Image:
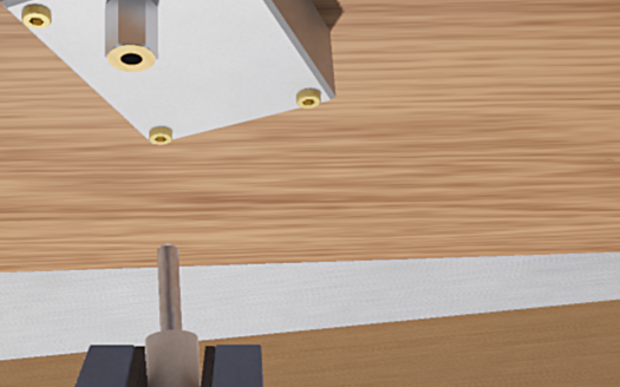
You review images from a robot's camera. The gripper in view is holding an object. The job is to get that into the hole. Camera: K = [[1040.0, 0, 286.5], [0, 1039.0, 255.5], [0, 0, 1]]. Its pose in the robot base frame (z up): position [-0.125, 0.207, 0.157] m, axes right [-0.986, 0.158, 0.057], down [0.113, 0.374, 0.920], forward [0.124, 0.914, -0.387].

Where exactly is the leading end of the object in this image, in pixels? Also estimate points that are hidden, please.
[167, 247]
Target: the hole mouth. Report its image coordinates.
[131, 58]
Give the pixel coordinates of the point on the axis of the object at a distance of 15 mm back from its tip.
[170, 323]
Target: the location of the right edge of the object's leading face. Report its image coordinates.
[175, 246]
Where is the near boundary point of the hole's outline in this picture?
[131, 52]
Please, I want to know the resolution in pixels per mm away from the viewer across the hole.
2.7
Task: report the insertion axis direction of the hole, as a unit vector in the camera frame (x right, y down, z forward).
[-0.06, -0.92, 0.39]
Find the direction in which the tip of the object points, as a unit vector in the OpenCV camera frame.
[-0.09, -0.91, 0.41]
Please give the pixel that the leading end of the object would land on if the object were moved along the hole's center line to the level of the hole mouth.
[164, 41]
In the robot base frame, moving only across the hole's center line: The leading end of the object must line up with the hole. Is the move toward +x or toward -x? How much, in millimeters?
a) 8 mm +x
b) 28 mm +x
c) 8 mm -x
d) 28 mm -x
a
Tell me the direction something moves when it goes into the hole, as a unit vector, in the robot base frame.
[0.00, 0.00, -1.00]
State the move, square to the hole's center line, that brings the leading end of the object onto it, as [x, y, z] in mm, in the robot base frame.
[8.2, 4.3, 0.0]
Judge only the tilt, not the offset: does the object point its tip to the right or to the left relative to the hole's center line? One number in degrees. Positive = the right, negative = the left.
-1
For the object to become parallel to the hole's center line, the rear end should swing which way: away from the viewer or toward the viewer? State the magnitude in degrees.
1° away
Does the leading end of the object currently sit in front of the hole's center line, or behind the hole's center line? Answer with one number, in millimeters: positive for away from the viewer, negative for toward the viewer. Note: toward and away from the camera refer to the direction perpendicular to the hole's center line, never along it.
-6
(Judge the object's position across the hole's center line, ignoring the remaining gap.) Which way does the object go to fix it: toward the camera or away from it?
Away from the camera, 6 mm.
